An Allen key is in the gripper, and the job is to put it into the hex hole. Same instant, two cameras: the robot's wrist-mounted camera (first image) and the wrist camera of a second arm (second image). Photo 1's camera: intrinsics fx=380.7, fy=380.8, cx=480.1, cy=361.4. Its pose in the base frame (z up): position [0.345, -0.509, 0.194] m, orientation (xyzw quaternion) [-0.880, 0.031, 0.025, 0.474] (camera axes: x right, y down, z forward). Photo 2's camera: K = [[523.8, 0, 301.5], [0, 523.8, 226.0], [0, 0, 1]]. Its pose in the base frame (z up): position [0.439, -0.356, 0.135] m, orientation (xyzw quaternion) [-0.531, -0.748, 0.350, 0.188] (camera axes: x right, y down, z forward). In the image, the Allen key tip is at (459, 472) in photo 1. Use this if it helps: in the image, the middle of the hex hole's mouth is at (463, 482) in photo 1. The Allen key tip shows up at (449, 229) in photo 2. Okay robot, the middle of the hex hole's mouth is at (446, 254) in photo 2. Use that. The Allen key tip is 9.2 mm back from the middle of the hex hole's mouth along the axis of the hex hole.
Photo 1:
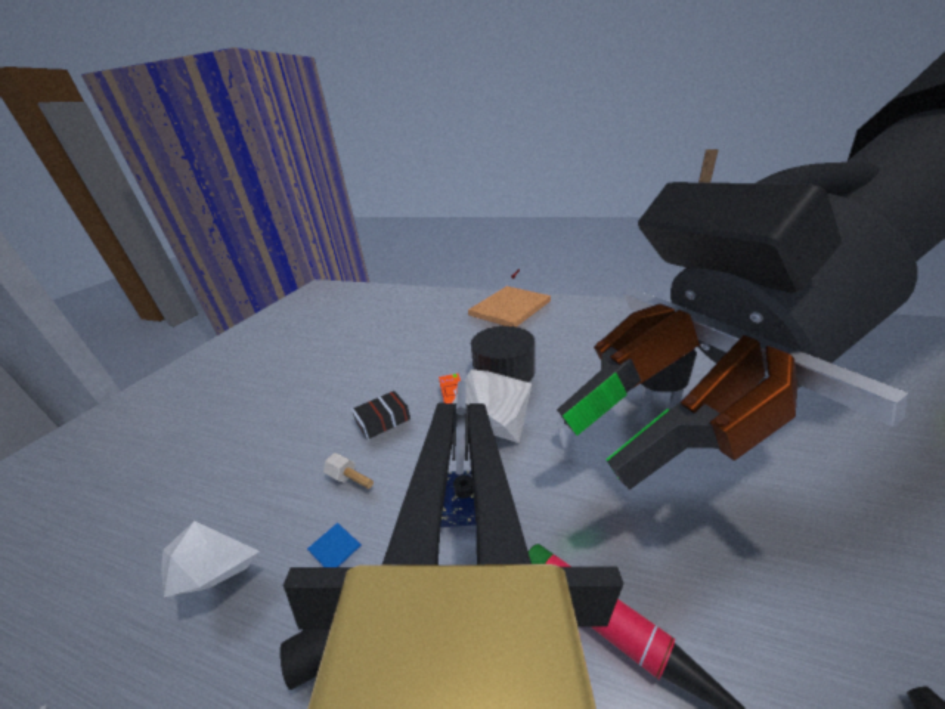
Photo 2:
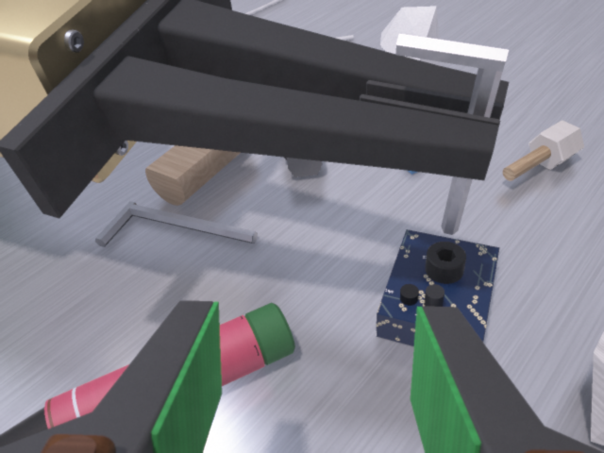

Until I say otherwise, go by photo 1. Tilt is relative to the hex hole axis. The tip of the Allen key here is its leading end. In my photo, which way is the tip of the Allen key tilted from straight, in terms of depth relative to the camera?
Toward the camera
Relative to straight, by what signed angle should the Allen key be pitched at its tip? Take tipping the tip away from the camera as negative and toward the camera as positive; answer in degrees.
-4°
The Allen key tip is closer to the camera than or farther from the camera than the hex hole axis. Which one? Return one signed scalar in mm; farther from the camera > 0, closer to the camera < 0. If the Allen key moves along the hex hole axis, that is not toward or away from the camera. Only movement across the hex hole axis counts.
-0.1
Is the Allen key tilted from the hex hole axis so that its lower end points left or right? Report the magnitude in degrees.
Left, 7 degrees
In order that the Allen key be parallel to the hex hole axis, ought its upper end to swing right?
No
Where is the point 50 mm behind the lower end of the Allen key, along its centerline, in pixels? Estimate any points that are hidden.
(461, 397)
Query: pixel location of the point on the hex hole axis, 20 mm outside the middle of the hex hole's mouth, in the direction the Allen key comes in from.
(459, 457)
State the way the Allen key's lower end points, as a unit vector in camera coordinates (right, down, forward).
[-0.04, 0.88, 0.48]
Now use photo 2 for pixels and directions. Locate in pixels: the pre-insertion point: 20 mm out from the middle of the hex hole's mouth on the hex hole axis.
(453, 203)
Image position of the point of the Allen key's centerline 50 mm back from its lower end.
(486, 82)
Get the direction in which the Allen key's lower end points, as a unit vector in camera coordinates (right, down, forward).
[0.06, 0.62, 0.78]
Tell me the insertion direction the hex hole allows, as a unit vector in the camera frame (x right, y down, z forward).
[0.09, 0.72, 0.68]
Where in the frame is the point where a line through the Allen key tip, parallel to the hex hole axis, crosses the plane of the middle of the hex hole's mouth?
(446, 251)
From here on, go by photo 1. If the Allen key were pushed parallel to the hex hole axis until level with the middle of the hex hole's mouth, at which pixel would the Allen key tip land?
(461, 482)
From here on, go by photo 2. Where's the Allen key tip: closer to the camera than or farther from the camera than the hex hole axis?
Farther
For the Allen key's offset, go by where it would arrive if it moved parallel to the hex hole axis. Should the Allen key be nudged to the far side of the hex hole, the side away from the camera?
No
